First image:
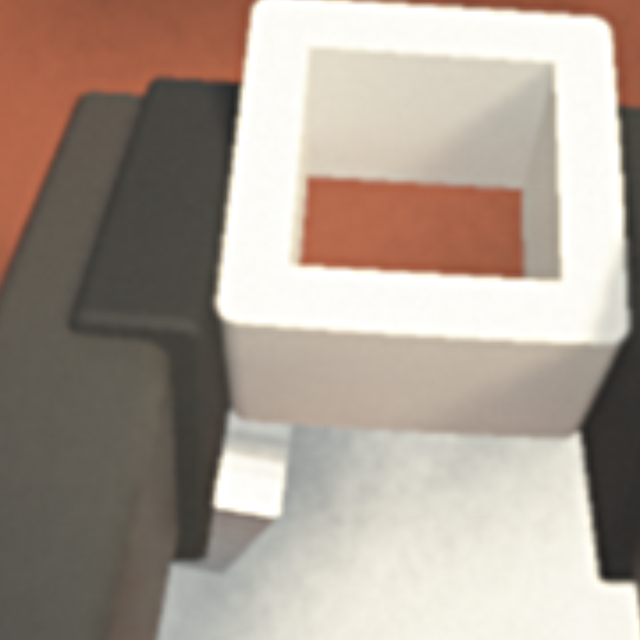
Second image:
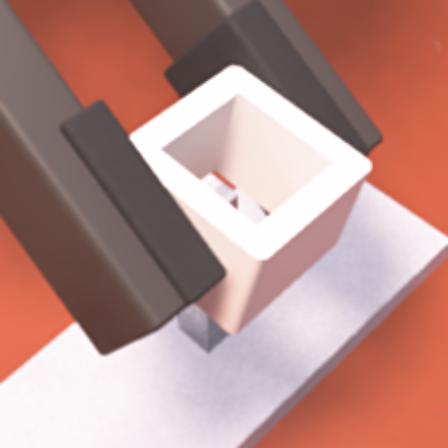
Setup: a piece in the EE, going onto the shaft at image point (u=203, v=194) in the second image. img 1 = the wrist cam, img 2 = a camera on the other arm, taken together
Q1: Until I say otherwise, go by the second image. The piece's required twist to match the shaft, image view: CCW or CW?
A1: CW
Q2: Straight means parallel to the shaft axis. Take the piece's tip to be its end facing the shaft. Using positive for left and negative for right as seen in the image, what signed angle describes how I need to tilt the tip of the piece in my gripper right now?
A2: -11.9°
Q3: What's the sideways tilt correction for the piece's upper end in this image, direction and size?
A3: Left, 11.9°
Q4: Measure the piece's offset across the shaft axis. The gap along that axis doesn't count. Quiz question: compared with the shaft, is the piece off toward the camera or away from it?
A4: Toward it
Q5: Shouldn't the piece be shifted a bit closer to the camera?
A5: No
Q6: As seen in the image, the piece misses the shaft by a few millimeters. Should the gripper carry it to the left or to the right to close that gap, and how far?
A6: To the left, 2.7 mm
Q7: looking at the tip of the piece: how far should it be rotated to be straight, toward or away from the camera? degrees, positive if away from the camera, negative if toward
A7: +2.6°
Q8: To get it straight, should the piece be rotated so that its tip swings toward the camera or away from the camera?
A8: Away from the camera
